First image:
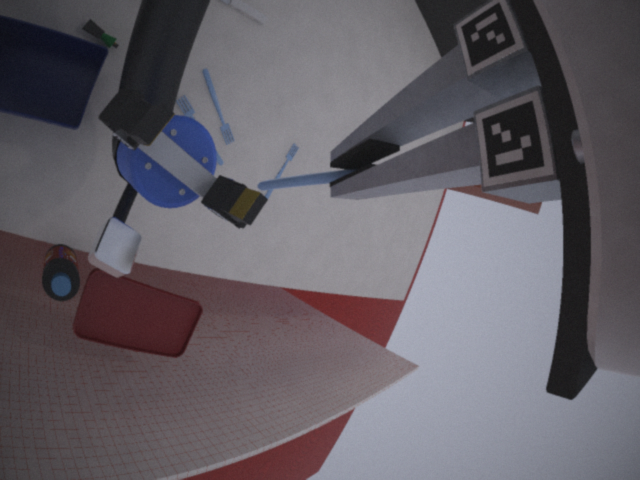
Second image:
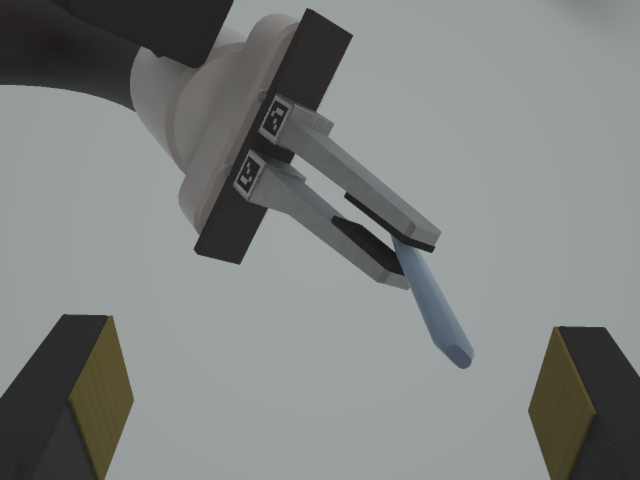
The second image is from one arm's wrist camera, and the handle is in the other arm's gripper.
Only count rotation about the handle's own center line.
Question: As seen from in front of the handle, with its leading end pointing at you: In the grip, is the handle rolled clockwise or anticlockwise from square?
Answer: Clockwise

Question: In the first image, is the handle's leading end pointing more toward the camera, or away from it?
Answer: Away

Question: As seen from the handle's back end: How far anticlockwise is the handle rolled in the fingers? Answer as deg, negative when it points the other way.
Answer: +20

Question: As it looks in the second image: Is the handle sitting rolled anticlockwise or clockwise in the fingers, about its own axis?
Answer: Clockwise

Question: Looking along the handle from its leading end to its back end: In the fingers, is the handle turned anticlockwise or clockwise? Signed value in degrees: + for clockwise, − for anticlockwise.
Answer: +20
